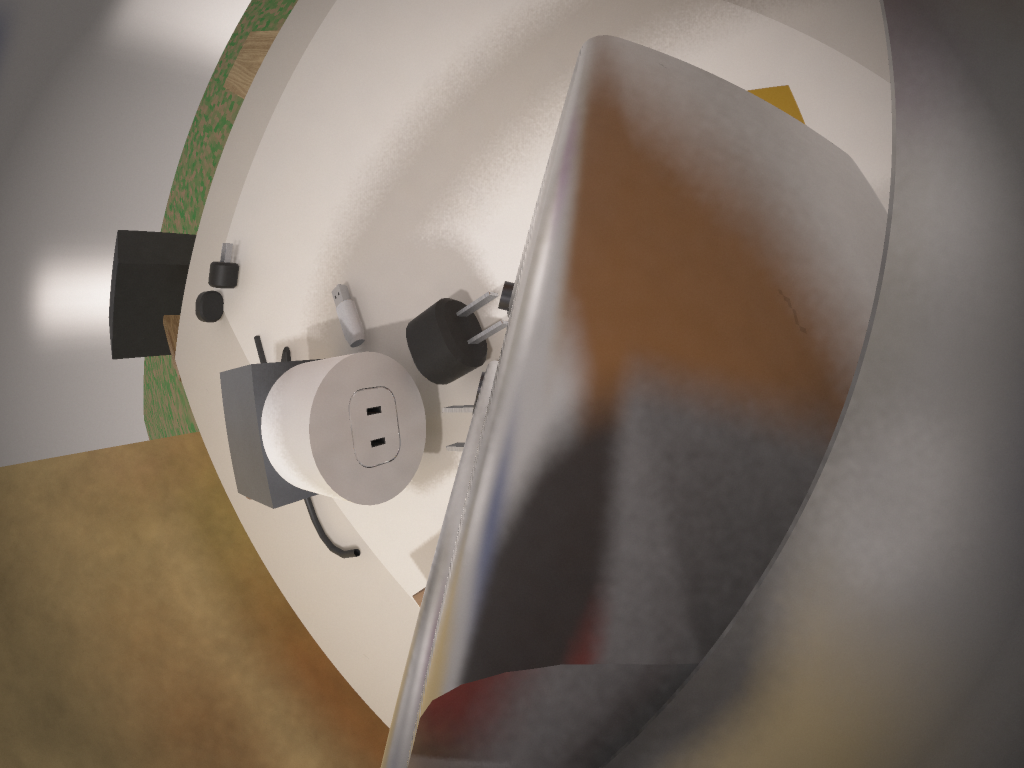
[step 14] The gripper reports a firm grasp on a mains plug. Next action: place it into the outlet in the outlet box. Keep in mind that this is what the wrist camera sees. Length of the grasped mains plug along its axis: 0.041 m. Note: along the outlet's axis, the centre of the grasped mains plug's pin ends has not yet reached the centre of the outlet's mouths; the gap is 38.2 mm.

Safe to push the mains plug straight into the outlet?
Yes. It's lined up and straight, so slide it straight in.

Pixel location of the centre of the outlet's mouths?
[376, 426]

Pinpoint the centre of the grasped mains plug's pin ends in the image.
[449, 427]

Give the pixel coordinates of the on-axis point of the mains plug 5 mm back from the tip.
[461, 428]

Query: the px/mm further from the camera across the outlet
1.9

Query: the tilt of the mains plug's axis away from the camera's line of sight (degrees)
51 degrees

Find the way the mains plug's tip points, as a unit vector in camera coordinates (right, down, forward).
[-0.86, 0.05, 0.51]

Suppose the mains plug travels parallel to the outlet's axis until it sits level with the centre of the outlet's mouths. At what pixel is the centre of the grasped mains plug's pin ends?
[375, 426]

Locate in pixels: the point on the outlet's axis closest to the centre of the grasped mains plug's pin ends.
[449, 428]

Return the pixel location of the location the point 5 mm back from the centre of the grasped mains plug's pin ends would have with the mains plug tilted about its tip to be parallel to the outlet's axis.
[461, 427]
